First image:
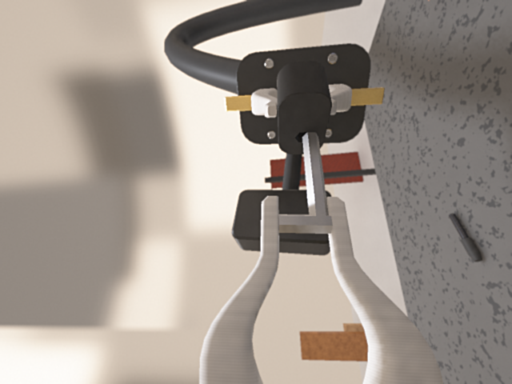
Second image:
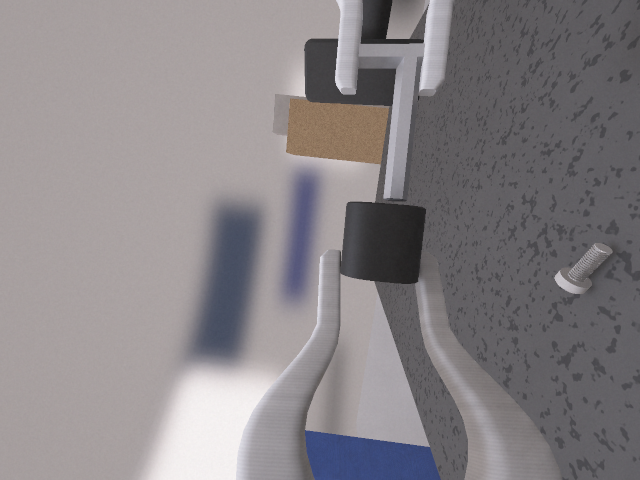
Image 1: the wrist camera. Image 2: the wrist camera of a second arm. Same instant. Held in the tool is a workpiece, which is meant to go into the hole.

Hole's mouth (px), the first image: x=303, y=137
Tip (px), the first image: x=310, y=136
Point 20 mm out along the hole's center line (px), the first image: x=307, y=183
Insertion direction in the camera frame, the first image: [0.03, -0.86, 0.50]
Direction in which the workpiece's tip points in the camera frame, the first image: [0.03, -0.86, 0.50]
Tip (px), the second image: x=395, y=200
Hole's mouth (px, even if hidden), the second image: x=385, y=206
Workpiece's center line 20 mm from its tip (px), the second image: x=403, y=115
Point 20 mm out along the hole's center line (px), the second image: x=394, y=119
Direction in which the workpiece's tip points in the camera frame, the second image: [-0.09, 0.99, 0.07]
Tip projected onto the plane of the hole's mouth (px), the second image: x=394, y=207
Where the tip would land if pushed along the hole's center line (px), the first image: x=309, y=133
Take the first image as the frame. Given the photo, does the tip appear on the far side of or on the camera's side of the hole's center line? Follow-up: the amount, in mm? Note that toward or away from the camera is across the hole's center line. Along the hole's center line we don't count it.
1.6 mm to the camera's side
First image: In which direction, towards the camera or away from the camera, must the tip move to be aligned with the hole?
Away
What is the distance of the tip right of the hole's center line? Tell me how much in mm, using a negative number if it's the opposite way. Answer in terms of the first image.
2.5
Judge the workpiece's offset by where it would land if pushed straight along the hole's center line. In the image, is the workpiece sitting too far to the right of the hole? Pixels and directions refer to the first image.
Yes
